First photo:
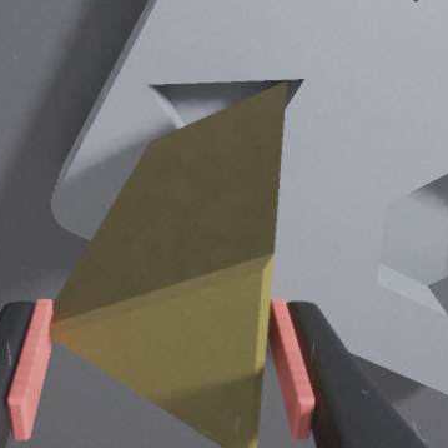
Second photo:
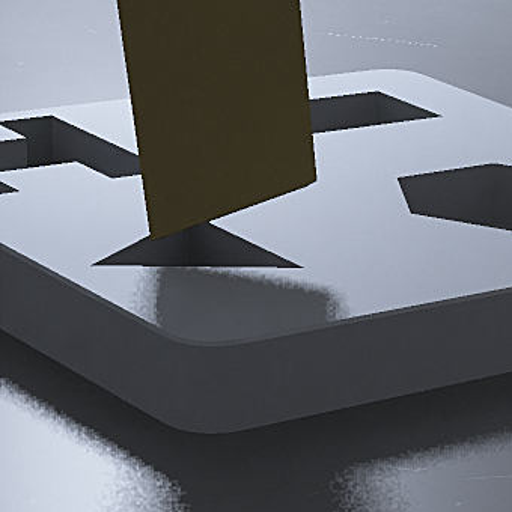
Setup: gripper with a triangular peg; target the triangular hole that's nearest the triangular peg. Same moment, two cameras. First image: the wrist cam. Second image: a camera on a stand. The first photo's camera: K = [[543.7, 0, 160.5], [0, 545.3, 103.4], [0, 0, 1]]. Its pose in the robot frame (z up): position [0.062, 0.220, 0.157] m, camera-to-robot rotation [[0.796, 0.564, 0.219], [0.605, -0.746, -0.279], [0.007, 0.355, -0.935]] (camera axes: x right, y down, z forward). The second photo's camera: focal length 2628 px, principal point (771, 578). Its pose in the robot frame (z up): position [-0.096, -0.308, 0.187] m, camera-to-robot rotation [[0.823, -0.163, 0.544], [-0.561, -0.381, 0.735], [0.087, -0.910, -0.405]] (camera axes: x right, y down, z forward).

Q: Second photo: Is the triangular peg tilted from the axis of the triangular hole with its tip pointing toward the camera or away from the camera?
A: Away
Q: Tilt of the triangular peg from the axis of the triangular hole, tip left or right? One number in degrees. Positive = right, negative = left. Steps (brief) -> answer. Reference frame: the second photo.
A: Tip at (206, 194)
30 mm back along its center line: (190, 60)
If it were straight, that would be at (207, 49)
The difference has a component of 16.8 px left
At about 5.13 px/mm, that's 16.8 / 5.13 = 3.3 mm
Its rear end leans asin(3.3 / 30) = 6° that way, so its tip points right
=> +6
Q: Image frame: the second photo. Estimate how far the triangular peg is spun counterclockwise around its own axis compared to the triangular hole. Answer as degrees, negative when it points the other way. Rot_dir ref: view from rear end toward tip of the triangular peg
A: +28
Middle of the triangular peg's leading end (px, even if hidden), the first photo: (236, 147)
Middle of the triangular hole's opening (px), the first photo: (225, 124)
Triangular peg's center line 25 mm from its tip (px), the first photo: (223, 197)
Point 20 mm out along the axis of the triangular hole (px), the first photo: (235, 156)
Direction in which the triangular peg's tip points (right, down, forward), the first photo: [0.23, -0.35, 0.91]
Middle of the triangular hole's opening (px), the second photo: (195, 248)
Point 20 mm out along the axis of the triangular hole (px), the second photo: (195, 154)
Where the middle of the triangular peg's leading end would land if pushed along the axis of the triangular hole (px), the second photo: (206, 248)
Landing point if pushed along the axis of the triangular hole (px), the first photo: (230, 129)
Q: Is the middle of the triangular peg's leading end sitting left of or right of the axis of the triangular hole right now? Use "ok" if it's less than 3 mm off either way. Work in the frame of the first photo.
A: ok
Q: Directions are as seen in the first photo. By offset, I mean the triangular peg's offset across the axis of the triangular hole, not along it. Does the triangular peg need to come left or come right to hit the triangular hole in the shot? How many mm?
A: Left, 0.8 mm
